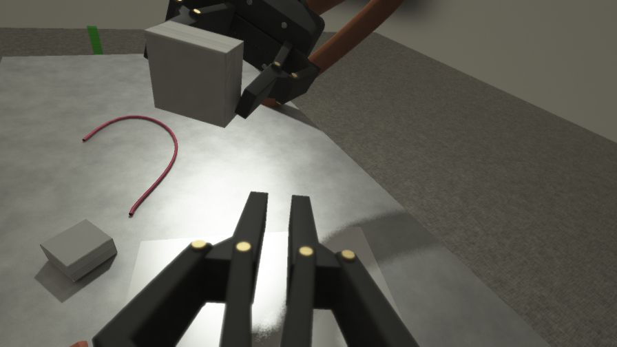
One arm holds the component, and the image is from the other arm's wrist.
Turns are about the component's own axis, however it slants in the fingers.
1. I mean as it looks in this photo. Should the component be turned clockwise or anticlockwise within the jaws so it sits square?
clockwise

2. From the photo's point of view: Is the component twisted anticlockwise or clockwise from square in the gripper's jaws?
anticlockwise

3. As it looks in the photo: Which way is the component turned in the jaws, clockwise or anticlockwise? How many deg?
19 degrees anticlockwise
